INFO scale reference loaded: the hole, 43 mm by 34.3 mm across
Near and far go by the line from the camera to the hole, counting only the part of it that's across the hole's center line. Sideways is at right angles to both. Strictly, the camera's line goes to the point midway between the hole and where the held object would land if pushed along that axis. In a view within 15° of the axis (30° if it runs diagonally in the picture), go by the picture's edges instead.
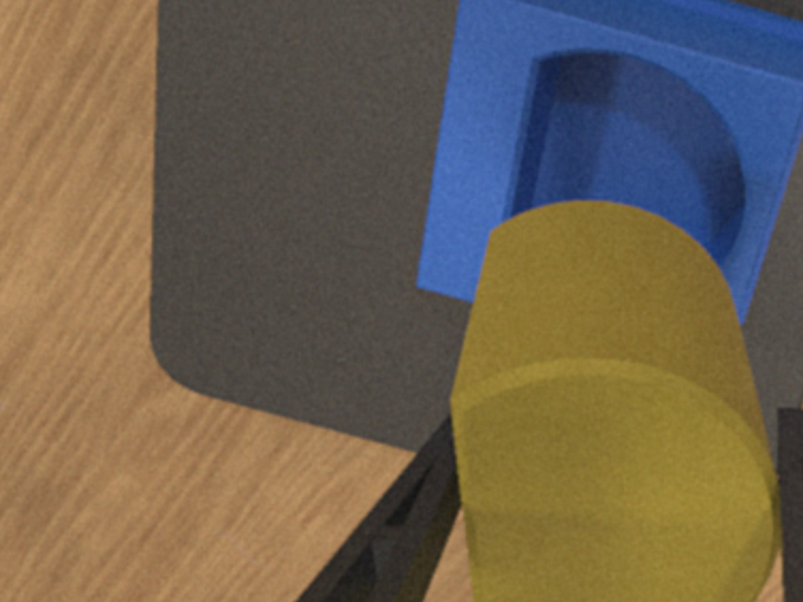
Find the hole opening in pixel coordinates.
[601, 193]
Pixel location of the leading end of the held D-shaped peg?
[588, 336]
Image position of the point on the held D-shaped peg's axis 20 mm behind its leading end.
[586, 416]
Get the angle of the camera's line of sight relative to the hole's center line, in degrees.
28
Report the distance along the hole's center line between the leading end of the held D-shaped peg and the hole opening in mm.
22 mm
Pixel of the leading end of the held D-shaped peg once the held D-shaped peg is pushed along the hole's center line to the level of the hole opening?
[620, 259]
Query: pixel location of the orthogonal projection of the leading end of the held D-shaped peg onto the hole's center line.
[565, 263]
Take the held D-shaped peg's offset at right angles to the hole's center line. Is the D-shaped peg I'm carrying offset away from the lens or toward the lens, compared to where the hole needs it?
It's offset away from the lens.
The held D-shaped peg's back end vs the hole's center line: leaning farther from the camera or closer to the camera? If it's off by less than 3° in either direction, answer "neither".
closer
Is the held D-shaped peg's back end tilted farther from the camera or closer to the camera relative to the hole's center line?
closer
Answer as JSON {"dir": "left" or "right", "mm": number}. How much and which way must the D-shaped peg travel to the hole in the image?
{"dir": "left", "mm": 7}
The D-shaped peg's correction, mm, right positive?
-7 mm
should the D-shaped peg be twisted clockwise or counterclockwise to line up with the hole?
clockwise
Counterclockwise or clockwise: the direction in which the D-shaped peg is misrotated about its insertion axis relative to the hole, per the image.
counterclockwise
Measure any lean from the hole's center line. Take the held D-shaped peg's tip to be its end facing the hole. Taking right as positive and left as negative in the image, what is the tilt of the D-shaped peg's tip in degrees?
-10°
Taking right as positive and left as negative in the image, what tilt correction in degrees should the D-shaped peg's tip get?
10°
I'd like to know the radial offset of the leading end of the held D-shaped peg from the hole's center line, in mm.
11
